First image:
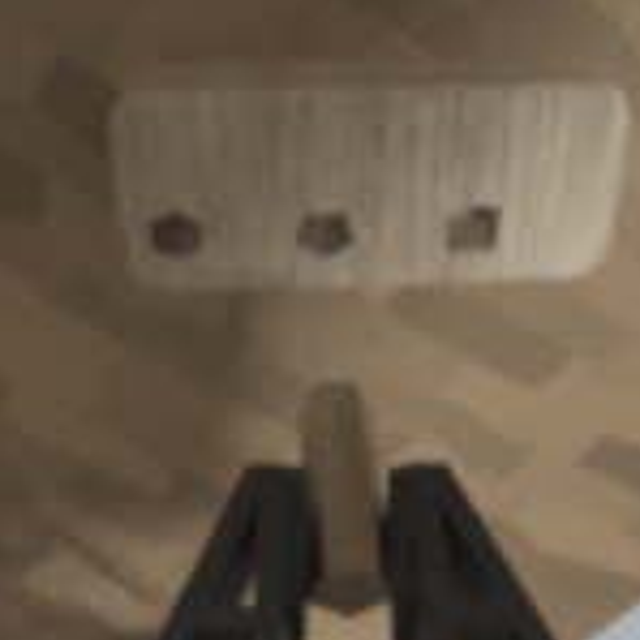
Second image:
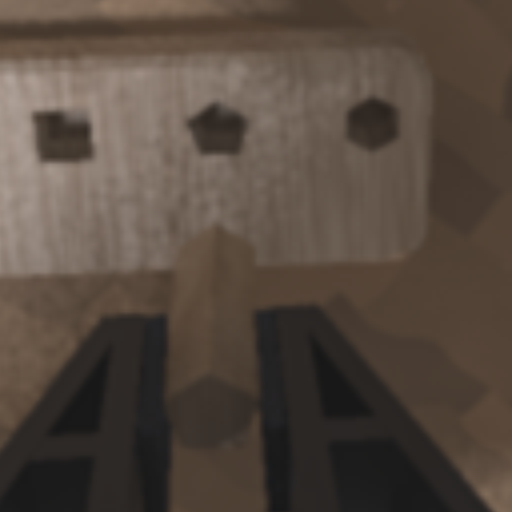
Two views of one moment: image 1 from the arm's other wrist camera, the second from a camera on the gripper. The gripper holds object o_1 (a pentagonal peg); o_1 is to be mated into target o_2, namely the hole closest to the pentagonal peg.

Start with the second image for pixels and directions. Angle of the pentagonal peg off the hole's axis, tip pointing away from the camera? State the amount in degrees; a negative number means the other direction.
0

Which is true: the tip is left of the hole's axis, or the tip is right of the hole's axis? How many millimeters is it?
Right, 0.8 mm

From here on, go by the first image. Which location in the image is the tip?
x=335, y=404

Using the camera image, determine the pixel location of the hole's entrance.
x=325, y=233

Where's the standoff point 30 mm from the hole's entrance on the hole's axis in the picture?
x=335, y=349

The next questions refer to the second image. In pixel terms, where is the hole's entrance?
x=218, y=130

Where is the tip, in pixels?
x=217, y=258

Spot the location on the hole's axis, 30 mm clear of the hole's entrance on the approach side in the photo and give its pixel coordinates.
x=214, y=212

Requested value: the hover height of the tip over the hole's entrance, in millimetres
42.4 mm

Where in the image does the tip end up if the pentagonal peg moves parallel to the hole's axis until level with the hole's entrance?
x=222, y=132

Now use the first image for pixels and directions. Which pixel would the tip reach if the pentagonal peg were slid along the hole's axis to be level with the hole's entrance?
x=320, y=231
